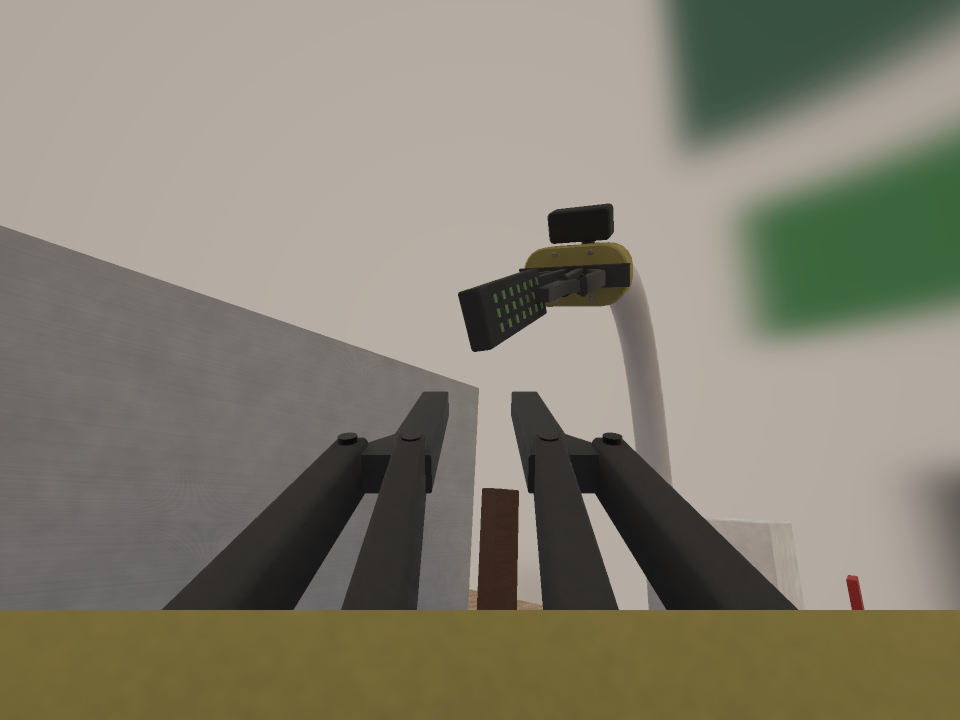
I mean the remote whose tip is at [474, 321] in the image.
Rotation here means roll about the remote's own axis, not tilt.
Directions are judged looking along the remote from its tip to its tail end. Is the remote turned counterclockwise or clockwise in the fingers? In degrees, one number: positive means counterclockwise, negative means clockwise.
9
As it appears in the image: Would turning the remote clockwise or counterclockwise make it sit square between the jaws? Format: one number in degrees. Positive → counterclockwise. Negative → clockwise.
-9
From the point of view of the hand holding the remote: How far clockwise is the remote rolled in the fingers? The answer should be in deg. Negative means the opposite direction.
9
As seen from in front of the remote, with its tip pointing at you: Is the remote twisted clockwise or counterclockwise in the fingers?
counterclockwise
